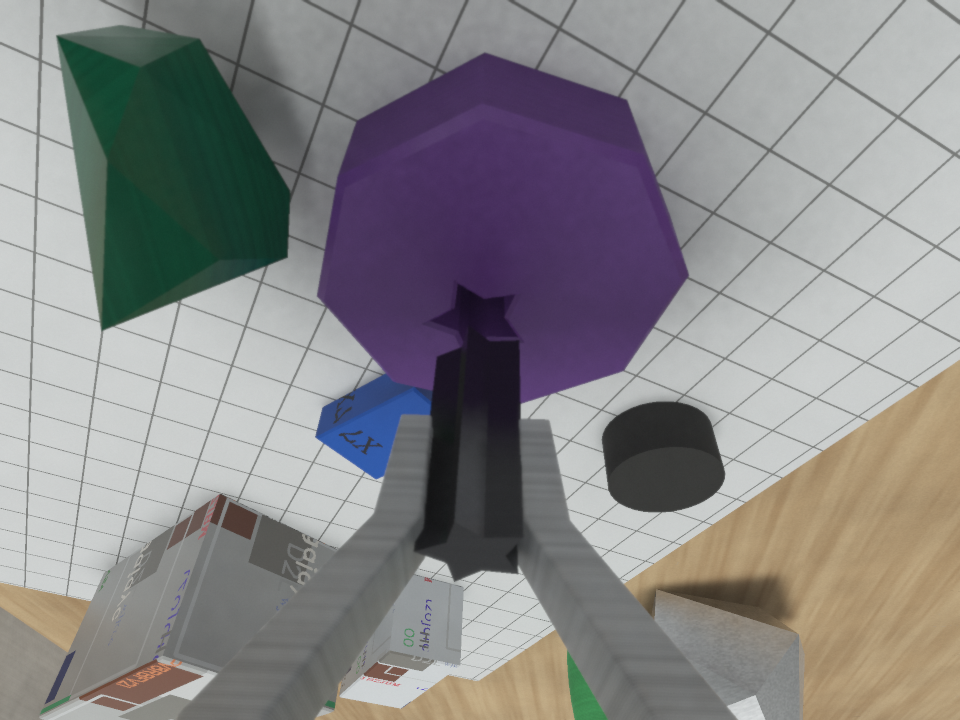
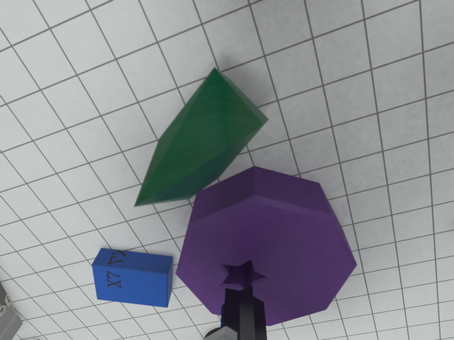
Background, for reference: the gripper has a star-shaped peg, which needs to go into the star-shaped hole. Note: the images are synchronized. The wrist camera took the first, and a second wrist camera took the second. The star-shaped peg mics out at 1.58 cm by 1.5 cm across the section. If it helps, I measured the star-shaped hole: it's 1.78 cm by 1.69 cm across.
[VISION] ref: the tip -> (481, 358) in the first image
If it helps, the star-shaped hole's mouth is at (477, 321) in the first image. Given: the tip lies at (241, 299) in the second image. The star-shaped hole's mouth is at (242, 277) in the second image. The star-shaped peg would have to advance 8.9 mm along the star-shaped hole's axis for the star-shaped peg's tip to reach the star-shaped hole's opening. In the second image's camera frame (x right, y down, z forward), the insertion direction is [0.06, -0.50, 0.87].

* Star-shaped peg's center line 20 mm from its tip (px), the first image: (477, 441)
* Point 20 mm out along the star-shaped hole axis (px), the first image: (474, 399)
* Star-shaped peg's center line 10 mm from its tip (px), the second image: (241, 324)
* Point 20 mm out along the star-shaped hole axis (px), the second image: (241, 325)
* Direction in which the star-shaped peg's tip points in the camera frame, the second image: [0.03, -0.46, 0.89]
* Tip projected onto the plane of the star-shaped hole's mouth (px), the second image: (241, 279)
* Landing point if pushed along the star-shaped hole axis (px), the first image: (482, 326)
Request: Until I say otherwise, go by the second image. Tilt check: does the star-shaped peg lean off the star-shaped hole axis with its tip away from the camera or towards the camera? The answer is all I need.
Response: Away
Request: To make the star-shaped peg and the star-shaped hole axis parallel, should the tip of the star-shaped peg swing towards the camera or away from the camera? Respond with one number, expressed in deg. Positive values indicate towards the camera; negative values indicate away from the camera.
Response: 2
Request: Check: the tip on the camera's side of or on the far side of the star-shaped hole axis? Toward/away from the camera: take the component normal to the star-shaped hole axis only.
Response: Far side
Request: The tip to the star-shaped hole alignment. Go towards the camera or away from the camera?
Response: Towards
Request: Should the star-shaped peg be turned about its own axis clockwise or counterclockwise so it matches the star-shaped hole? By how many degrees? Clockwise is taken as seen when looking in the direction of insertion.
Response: 7° counterclockwise
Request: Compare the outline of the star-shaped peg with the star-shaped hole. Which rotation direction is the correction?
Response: Counterclockwise
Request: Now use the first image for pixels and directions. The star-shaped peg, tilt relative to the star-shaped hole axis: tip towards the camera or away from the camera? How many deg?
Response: 3° away
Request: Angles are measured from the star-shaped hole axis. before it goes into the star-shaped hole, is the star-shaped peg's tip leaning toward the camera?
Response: no
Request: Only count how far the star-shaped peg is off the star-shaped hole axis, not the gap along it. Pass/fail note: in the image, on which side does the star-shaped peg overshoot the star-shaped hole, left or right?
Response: Right
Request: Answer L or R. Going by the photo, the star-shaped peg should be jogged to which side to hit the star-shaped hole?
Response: L
